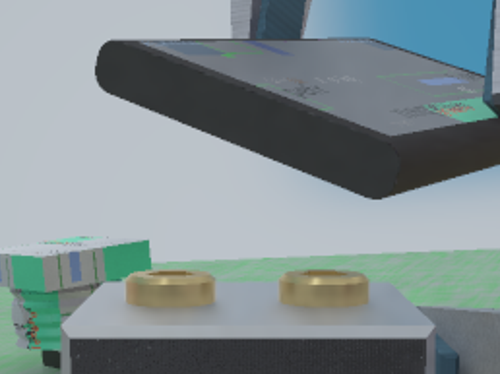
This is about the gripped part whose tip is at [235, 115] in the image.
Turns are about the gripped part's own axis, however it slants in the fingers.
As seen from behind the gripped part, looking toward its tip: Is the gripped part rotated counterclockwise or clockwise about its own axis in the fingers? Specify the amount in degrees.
Counterclockwise, 23°
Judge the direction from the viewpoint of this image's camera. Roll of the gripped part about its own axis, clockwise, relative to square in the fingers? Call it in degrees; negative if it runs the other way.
23
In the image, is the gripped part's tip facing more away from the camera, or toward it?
Toward
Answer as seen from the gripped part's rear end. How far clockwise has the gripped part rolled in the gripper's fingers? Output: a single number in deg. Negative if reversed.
-23
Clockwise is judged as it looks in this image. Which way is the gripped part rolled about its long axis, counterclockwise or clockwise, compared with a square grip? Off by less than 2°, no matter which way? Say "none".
Clockwise
